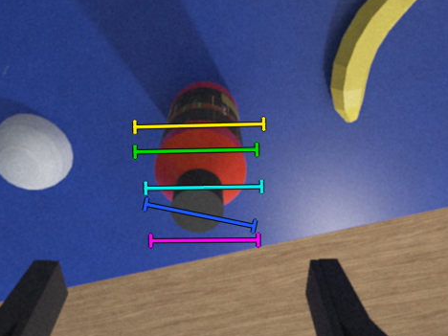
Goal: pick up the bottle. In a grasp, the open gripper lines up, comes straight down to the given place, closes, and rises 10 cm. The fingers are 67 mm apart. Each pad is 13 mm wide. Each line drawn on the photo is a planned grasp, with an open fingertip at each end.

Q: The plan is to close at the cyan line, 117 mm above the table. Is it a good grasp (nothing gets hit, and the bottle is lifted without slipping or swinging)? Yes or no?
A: Yes
